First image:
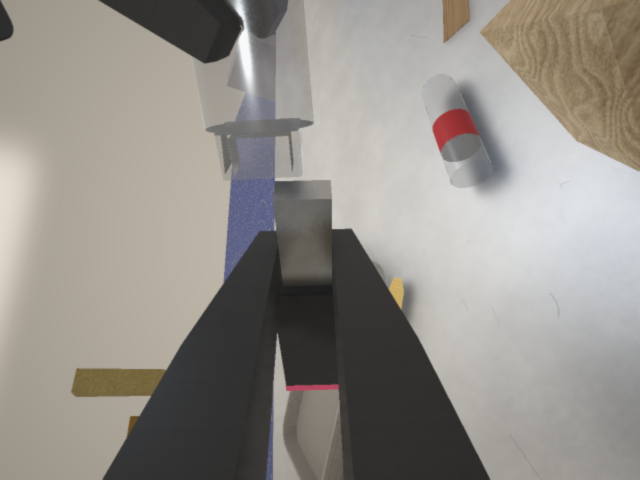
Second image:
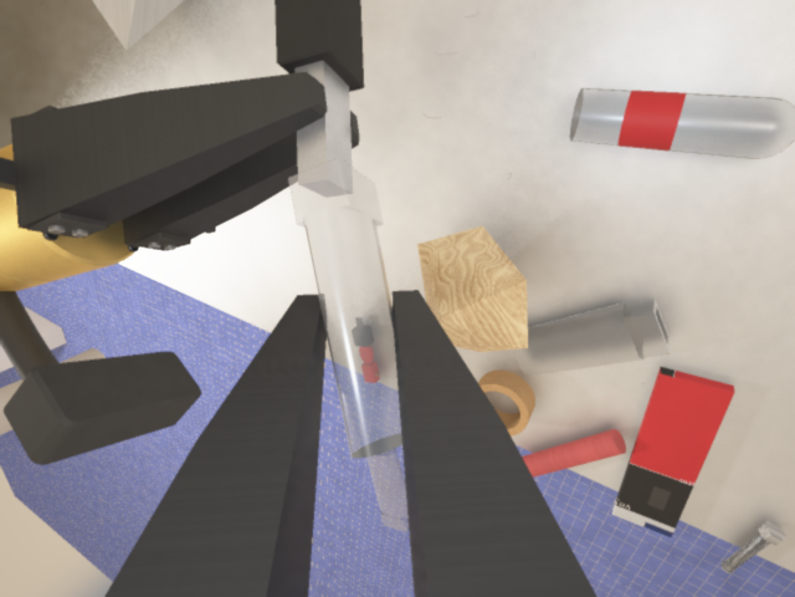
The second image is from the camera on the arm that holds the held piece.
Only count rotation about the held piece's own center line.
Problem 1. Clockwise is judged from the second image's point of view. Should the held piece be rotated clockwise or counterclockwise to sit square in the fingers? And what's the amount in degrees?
24.5° clockwise

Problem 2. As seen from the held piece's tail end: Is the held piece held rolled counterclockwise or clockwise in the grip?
Counterclockwise

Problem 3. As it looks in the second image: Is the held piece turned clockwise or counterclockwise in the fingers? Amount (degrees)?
24.5° counterclockwise

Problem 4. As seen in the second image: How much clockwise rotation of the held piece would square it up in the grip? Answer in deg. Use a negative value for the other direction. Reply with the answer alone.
24.5
